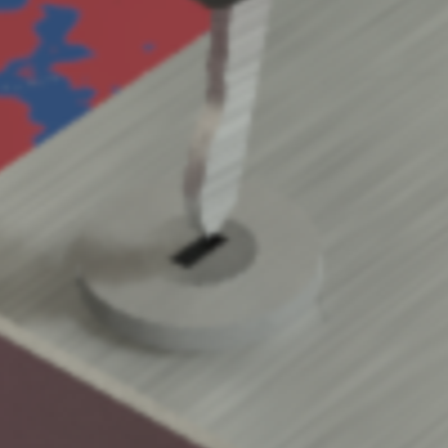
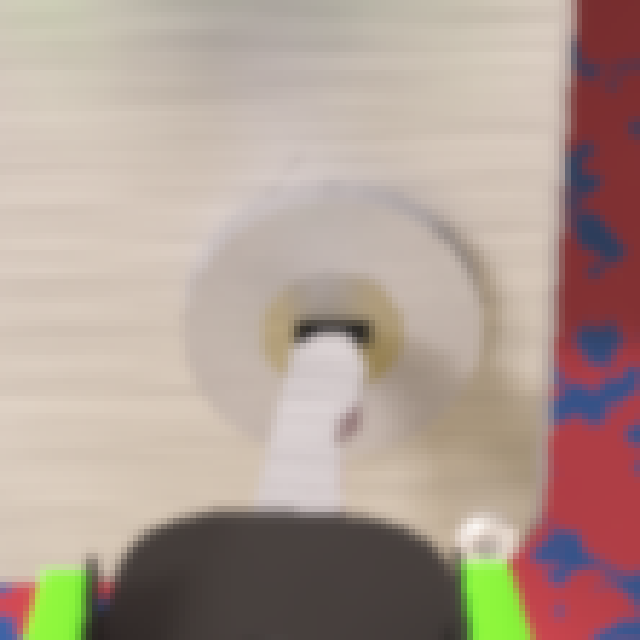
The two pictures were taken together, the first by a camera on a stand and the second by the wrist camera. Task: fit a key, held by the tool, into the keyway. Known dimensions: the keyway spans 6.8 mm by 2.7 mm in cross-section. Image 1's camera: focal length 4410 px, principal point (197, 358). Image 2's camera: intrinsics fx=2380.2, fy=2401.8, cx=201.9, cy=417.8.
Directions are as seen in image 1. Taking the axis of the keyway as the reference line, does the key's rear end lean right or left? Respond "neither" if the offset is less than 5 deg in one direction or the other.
right
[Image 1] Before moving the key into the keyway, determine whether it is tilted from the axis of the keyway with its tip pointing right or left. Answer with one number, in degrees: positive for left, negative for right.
9
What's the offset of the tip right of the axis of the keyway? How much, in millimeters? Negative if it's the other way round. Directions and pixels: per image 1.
1
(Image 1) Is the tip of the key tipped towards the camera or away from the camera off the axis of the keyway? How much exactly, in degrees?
1 deg towards
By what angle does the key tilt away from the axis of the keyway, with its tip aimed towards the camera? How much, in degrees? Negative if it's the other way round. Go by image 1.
1
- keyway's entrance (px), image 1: (198, 249)
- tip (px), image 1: (203, 227)
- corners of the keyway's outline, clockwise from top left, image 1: (168, 259), (210, 229), (229, 239), (187, 269)
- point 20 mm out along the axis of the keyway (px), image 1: (194, 97)
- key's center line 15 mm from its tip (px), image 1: (223, 112)
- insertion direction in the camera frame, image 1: [0.02, 0.77, 0.63]
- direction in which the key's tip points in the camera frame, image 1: [-0.14, 0.78, 0.61]
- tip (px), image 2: (334, 346)
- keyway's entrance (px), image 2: (332, 333)
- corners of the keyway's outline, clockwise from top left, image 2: (293, 321), (371, 319), (371, 346), (293, 348)
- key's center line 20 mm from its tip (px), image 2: (310, 460)
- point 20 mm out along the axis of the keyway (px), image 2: (340, 465)
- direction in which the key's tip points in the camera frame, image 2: [0.14, -0.47, 0.87]
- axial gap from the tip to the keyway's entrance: 3 mm
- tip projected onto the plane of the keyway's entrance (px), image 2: (332, 326)
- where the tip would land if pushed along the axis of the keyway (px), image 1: (204, 252)
